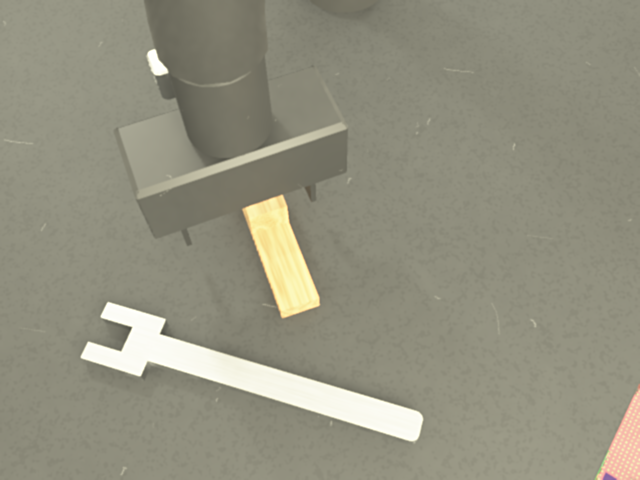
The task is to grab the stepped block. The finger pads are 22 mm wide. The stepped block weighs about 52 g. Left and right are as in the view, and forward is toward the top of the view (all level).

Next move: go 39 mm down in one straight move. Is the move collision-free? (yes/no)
no
